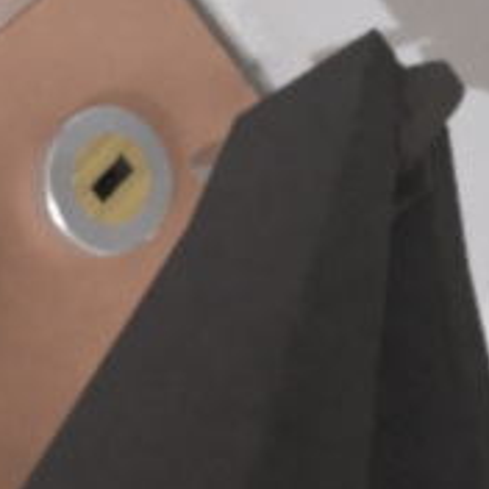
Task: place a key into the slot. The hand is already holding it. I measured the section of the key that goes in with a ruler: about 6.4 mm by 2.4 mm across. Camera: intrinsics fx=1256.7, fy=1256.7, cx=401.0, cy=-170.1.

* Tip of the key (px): [200, 159]
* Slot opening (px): [112, 178]
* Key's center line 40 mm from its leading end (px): [376, 134]
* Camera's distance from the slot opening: 18.6 cm
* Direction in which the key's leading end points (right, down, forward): [-0.62, 0.27, 0.74]
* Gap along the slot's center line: 12.2 mm
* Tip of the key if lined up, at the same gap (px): [162, 162]
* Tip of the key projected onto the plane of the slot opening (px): [149, 175]

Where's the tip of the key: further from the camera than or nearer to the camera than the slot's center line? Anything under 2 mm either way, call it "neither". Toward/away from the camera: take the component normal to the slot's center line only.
Further

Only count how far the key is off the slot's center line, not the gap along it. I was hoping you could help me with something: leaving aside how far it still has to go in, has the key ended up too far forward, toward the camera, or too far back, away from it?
back

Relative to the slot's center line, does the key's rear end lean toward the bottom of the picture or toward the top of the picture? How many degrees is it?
Down, 4.3 deg

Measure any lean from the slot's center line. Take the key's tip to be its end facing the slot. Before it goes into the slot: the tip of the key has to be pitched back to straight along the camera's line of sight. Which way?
Toward the lens

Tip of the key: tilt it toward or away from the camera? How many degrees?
Toward, 7.6°

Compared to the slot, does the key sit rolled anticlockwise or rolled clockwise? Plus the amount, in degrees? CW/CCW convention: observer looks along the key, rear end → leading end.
Anticlockwise, 0.5 deg
